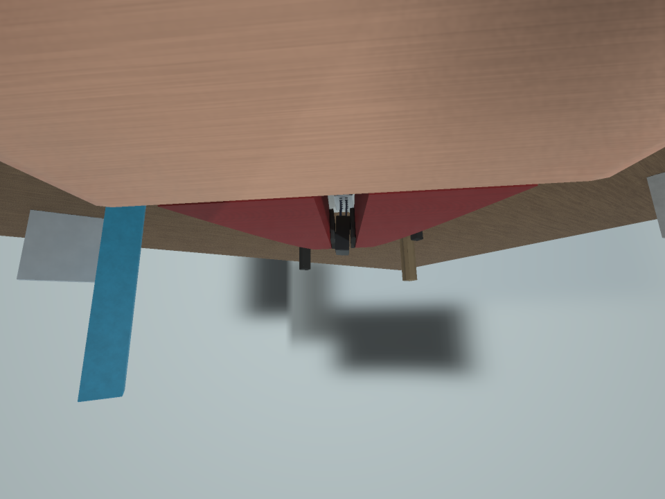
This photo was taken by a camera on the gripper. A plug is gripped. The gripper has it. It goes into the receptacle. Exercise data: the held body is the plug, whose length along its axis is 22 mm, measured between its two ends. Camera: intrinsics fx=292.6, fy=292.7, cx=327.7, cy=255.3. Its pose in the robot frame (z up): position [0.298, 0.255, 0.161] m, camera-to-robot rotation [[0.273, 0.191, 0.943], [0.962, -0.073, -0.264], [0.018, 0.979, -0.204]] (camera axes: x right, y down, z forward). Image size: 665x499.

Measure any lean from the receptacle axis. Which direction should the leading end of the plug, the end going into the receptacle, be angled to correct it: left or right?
left
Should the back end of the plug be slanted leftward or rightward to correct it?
It should be slanted rightward.
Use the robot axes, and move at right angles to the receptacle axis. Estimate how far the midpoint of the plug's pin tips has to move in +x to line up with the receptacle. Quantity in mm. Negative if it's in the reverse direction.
3.2
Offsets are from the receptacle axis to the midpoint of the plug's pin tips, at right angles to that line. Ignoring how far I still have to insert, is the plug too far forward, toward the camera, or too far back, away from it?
It's too far forward.
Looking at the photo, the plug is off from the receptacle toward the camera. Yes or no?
Yes
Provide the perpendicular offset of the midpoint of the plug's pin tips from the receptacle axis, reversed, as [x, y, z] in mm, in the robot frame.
[3.2, -0.6, 0.0]
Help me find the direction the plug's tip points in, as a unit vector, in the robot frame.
[-0.06, 0.07, -1.00]
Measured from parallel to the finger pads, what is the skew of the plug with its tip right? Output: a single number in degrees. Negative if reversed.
4
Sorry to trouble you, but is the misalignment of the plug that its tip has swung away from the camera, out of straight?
No
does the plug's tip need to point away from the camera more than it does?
yes
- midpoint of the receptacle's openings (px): [344, 203]
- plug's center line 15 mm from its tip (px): [342, 236]
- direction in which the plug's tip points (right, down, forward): [0.04, -0.99, 0.13]
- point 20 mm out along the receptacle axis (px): [345, 244]
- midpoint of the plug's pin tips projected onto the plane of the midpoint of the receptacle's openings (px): [343, 200]
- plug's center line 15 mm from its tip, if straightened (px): [344, 236]
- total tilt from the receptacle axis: 5 degrees
